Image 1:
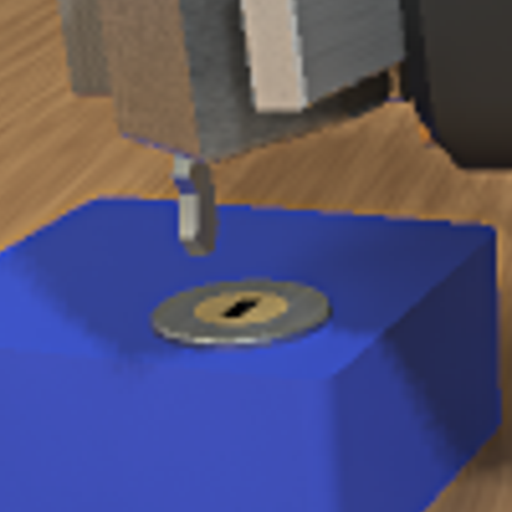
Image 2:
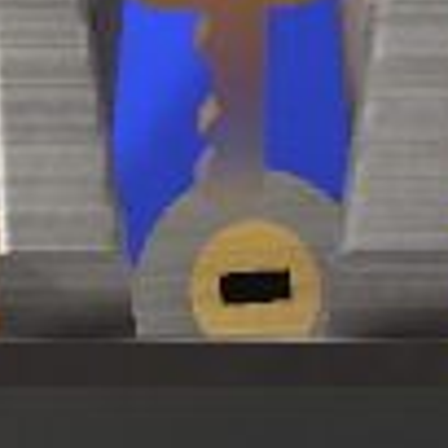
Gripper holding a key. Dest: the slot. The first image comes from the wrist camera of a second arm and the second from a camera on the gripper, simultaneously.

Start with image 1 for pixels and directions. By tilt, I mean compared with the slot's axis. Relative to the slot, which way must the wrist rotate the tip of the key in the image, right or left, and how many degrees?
Left, 3 degrees
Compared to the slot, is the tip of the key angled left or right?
Right.
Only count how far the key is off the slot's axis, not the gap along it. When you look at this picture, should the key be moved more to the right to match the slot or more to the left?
right
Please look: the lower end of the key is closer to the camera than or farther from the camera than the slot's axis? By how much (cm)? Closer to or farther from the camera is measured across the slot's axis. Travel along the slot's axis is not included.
0.0 cm
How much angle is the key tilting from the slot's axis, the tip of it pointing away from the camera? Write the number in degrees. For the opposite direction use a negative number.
-3
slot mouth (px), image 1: (240, 308)
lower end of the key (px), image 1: (201, 252)
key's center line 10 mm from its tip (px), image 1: (191, 179)
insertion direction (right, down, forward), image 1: [0.06, 0.91, 0.42]
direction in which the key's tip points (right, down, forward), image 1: [0.11, 0.92, 0.37]
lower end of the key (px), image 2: (229, 198)
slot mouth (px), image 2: (255, 287)
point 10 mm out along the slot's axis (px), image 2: (254, 228)
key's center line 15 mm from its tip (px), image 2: (229, 91)
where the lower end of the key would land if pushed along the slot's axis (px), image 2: (230, 245)
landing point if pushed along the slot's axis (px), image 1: (206, 311)
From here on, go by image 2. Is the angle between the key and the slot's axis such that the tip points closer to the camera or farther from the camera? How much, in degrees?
4 deg closer
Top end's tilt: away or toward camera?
away
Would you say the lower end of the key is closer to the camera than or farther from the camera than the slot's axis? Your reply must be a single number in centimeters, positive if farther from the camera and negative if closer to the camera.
0.4
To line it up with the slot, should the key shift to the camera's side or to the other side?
the camera's side
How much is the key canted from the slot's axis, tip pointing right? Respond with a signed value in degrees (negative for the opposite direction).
-1
